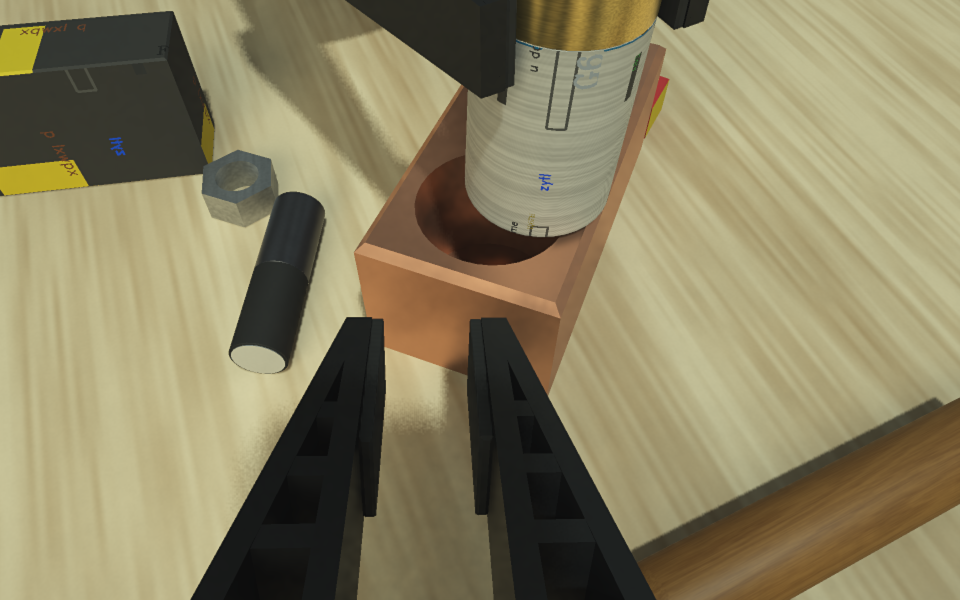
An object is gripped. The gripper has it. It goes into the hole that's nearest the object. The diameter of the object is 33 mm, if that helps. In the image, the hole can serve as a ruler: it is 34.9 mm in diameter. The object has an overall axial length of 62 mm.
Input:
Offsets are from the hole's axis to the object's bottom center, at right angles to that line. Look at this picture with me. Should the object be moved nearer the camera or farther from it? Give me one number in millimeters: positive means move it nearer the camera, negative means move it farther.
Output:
+6.4 mm
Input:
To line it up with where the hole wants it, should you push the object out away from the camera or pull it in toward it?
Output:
Pull in
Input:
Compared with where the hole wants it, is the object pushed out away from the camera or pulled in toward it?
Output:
Pushed out
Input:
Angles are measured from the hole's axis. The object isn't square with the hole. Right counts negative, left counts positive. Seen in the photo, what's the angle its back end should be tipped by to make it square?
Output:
2°
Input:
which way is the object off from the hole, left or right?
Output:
right
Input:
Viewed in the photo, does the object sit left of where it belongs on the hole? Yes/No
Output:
No
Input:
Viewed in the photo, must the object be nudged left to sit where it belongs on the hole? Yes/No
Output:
Yes
